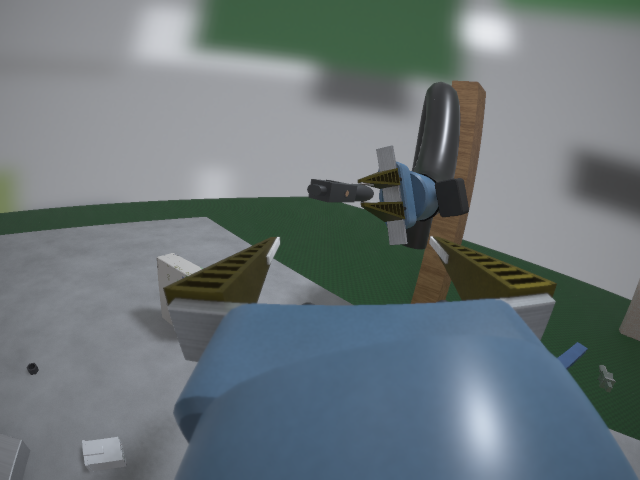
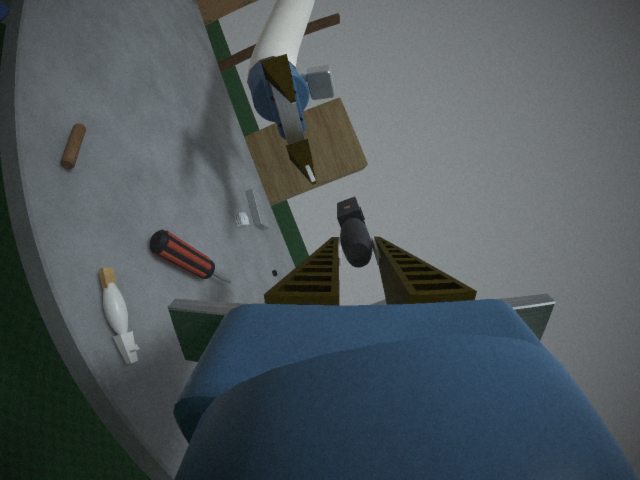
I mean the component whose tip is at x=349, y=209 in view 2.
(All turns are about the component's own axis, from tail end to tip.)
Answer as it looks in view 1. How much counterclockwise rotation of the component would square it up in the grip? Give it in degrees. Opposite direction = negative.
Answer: 21
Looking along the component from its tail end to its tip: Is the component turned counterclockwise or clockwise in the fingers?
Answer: counterclockwise
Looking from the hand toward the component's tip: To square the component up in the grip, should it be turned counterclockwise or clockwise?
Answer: clockwise
